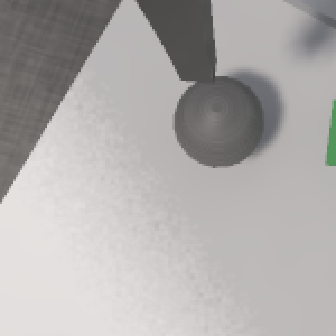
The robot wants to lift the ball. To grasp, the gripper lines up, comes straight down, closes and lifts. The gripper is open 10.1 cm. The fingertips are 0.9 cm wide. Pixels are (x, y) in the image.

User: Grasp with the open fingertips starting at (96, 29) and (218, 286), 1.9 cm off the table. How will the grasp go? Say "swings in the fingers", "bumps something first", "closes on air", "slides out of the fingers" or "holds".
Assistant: closes on air
